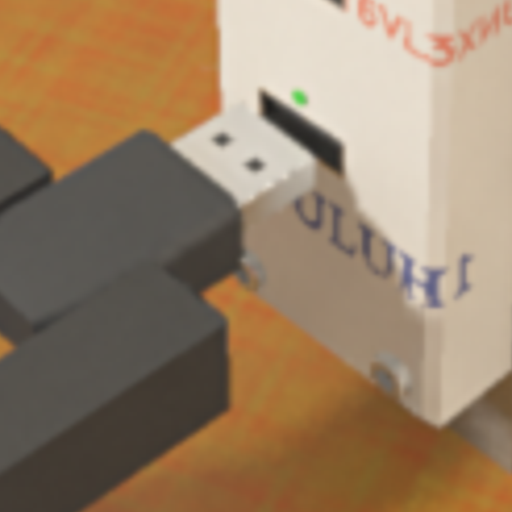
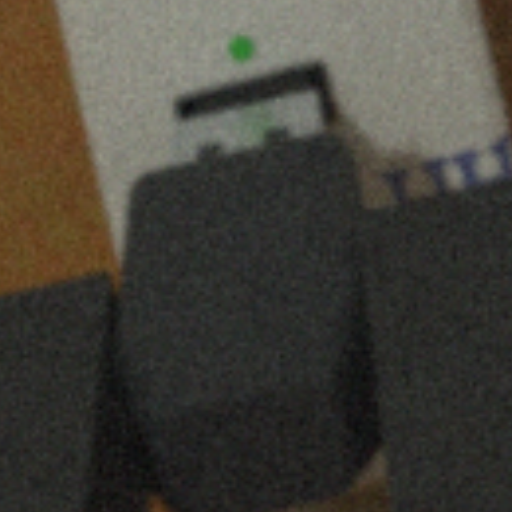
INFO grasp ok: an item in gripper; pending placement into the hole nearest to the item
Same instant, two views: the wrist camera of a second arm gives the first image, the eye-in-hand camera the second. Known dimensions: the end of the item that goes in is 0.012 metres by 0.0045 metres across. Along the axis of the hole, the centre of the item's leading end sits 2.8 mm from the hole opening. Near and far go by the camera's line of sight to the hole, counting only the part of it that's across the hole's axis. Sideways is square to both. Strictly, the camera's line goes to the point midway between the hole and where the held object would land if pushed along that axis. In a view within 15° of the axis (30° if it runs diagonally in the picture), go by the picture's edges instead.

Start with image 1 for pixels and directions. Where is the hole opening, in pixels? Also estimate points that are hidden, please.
[301, 132]
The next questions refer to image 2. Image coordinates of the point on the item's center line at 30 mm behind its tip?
[253, 373]
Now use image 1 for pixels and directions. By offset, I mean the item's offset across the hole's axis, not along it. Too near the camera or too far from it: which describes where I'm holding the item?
Too far from it.
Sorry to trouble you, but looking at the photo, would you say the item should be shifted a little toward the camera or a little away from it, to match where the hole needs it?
toward
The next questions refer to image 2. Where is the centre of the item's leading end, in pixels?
[249, 133]
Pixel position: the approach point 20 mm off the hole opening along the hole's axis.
[274, 244]
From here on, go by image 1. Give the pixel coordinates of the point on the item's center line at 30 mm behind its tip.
[62, 278]
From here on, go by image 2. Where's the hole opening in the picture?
[256, 110]
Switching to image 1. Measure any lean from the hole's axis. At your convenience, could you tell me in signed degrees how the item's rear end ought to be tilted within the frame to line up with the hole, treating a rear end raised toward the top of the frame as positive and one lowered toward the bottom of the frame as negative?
-2°
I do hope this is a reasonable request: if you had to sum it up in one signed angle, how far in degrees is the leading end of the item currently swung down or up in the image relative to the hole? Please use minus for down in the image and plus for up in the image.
-2°
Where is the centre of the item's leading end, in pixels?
[278, 143]
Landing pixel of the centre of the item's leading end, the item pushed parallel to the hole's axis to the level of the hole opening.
[296, 130]
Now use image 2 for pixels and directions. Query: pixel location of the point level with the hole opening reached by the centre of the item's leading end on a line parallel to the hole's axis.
[247, 116]
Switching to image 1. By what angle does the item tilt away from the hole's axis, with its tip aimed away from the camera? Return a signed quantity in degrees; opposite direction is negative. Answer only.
-3
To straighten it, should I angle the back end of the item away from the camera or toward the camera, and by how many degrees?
Toward the camera, 3 degrees
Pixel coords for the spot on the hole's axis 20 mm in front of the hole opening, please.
[168, 224]
